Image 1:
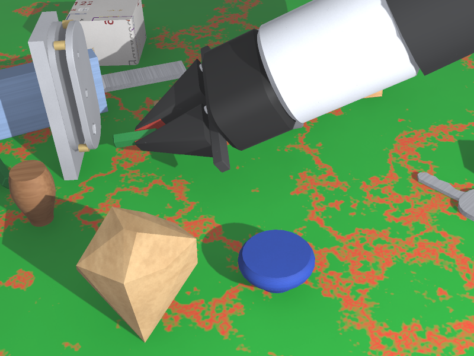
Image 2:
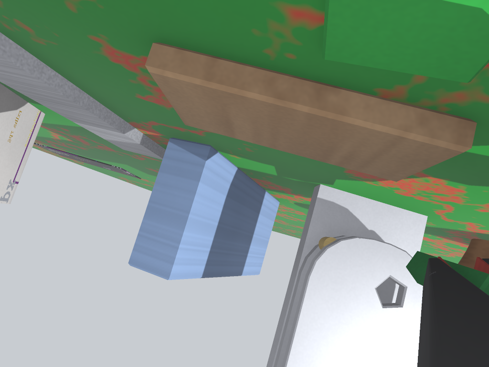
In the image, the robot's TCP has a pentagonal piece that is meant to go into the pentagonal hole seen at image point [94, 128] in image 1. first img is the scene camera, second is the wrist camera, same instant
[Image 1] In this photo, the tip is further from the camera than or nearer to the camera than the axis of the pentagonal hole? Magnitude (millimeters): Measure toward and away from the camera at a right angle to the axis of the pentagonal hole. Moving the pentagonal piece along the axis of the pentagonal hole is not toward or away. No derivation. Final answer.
5 mm further
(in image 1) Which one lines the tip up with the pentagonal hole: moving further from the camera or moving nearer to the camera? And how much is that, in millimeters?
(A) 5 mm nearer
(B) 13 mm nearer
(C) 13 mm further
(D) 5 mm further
A
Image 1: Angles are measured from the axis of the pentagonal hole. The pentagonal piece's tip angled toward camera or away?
away
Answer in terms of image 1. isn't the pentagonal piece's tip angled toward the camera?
no
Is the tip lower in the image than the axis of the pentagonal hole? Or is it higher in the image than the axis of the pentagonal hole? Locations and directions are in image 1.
Lower
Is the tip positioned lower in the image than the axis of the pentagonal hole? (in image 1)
Yes
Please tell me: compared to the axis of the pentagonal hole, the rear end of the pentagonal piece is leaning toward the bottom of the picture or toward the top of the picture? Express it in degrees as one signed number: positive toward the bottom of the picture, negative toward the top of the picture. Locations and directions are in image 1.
-5
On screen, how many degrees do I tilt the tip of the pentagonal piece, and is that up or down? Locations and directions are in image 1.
5°, up
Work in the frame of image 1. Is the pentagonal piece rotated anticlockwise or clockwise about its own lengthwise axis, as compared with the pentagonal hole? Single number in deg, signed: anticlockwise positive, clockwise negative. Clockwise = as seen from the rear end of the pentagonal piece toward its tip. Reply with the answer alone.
16
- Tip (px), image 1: [114, 140]
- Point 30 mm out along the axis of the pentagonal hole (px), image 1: [142, 125]
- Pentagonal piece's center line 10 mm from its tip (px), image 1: [130, 138]
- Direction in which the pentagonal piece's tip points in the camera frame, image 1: [-0.99, 0.15, 0.06]
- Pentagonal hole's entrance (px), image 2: [391, 292]
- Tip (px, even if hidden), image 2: [421, 266]
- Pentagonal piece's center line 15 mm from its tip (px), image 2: [456, 280]
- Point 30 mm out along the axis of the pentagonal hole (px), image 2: [457, 318]
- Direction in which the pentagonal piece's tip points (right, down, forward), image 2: [-0.02, 0.02, 1.00]
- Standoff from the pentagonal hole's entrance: 11 mm
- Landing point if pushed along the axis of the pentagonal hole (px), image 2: [400, 262]
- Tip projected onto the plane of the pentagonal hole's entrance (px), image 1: [96, 142]
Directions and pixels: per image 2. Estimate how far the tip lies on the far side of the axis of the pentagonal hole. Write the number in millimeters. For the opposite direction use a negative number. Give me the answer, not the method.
1
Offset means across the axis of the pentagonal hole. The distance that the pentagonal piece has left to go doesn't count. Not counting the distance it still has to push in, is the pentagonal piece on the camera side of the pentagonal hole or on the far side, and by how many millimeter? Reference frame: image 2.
On the far side, 1 mm.
